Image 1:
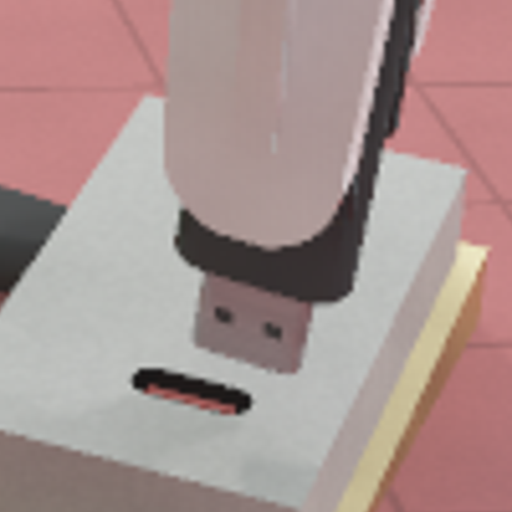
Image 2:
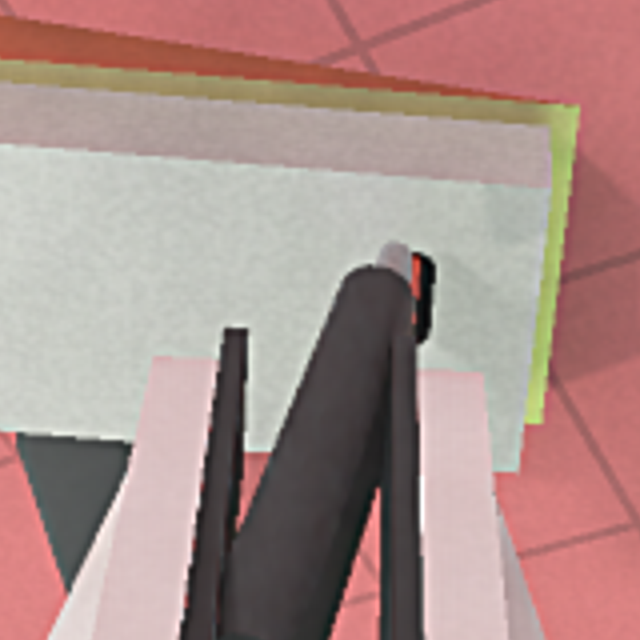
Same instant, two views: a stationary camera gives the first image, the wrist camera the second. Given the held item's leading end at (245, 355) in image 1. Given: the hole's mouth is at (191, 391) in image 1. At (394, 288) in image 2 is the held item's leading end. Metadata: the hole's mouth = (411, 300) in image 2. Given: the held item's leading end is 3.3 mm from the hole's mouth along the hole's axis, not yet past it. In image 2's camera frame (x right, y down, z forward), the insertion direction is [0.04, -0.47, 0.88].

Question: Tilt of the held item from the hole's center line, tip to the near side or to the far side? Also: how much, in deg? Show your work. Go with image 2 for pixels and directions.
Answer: Tip at (394, 288)
30 mm back along its center line: (299, 548)
If it were straight, that would be at (364, 583)
The difference has a component of 25.0 px to the near side
At about 12.21 px/mm, that's 25.0 / 12.21 = 2.0 mm
Its rear end leans asin(2.0 / 30) = 4° that way, so its tip points to the far side
So: Far side, 4°
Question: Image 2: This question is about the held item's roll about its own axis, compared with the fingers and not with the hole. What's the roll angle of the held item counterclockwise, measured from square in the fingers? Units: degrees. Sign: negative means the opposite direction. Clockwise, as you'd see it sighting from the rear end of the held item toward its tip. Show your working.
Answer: Across its tip, its midline runs from (377, 285) to (410, 290)
Square in the fingers, that would run from (377, 285) to (410, 290)
So it's rolled about 0°
So: 0
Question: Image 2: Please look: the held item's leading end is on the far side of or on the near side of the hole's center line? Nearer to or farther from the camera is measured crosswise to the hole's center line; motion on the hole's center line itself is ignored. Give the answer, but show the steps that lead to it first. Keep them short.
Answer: Image 2: tip at (394, 288), hole at (411, 300)
Image 1: tip at (245, 355), hole at (191, 391)
Let g be the gap along the axis, d the offset away from image 2's camera, and s the offset to the right in image 2
s ≈ -1.4 mm
In image 2 it looks -0.8 mm out along the axis: 0.6 g + 0.8 d + 0.01 s = -0.8
In image 1 it looks 3.7 mm across the axis (right is positive): -0.96 d - 0.29 s = 3.7
Solving: g = 3.3 mm, d = -3.4 mm
So: Near side
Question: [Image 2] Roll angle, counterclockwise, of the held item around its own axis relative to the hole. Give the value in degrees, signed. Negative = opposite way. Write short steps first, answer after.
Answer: Across its tip, its midline runs from (377, 285) to (410, 290)
Matched to the hole, that would run from (377, 285) to (410, 290)
So it's rolled about 0°
So: 0
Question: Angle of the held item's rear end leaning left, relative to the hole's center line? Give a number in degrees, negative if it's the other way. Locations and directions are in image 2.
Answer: 8
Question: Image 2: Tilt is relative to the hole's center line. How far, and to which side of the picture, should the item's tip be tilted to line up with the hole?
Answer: 8° to the left
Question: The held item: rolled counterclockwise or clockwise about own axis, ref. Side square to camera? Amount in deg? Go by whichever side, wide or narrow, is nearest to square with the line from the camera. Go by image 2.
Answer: Counterclockwise, 13°
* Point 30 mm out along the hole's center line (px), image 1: (215, 36)
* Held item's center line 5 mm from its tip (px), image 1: (257, 295)
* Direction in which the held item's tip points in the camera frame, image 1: [-0.15, 0.90, 0.41]
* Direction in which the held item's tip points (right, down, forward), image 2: [0.17, -0.40, 0.90]
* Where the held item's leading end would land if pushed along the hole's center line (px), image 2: (396, 262)
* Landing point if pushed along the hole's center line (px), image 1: (242, 391)
